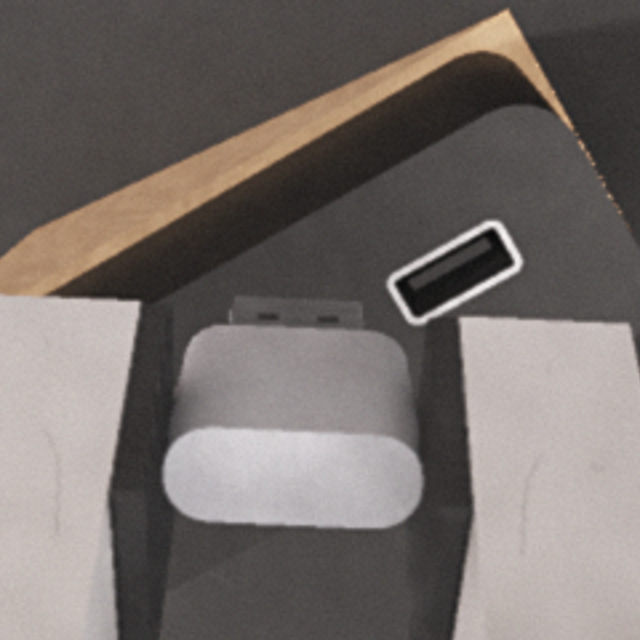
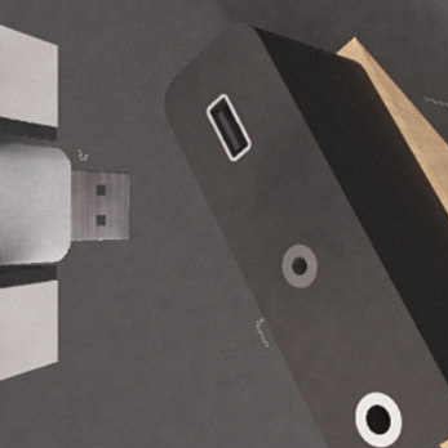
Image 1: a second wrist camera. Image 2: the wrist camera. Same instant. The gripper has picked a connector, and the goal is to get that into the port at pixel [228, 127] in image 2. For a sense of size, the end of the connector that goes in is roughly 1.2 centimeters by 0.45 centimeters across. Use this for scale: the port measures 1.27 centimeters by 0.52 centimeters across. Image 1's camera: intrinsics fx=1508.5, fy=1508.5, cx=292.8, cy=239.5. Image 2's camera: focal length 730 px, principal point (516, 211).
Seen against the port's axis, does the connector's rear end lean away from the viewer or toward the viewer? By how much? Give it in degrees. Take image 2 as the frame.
0°
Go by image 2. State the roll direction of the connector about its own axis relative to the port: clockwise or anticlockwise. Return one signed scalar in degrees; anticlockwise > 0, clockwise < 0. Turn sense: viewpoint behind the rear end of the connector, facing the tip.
-33
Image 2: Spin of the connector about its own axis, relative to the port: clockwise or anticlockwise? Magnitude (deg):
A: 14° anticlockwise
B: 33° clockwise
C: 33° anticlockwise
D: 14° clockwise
B
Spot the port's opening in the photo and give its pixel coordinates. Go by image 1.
(454, 273)
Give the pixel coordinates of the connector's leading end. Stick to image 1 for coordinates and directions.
(297, 321)
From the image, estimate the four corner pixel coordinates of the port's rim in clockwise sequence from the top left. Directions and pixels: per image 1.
(391, 281), (494, 224), (517, 264), (415, 321)
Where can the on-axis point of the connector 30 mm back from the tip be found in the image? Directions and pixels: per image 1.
(293, 452)
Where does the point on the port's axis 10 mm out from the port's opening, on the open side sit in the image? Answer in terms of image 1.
(463, 301)
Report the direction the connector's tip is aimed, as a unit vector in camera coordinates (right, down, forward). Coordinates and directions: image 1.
[0.01, -0.27, 0.96]
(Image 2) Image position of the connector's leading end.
(121, 205)
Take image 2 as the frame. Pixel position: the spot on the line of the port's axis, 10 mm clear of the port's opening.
(190, 121)
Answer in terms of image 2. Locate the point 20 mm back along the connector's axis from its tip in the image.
(7, 204)
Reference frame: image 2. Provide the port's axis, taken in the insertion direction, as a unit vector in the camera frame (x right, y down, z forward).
[0.39, 0.01, 0.92]
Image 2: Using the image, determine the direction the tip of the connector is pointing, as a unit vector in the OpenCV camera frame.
[0.39, 0.01, 0.92]
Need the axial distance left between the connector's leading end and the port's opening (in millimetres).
24 mm
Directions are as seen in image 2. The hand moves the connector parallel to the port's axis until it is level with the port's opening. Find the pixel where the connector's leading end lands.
(221, 207)
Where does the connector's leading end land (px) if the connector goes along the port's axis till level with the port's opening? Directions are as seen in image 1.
(299, 249)
